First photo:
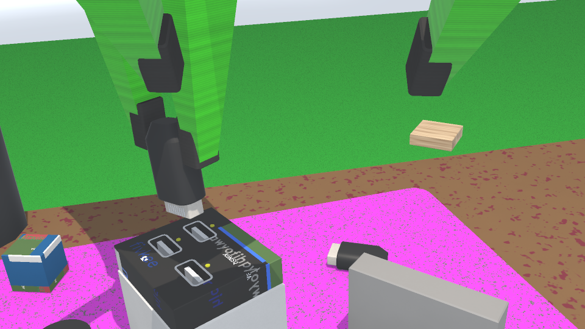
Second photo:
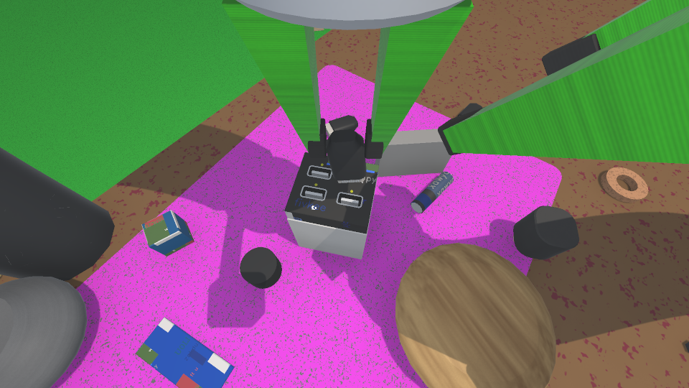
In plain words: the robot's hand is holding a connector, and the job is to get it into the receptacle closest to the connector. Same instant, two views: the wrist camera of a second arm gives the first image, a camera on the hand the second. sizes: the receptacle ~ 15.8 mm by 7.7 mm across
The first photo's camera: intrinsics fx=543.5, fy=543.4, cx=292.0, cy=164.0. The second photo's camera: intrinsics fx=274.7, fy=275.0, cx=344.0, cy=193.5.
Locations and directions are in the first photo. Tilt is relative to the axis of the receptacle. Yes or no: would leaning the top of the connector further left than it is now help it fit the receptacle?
no
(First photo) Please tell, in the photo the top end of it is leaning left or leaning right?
left
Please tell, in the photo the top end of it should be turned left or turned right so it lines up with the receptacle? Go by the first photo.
right
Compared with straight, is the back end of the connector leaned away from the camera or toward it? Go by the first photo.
Away from the camera
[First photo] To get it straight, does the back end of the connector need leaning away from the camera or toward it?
Toward the camera
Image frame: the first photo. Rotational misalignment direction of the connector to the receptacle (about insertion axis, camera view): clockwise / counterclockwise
counterclockwise
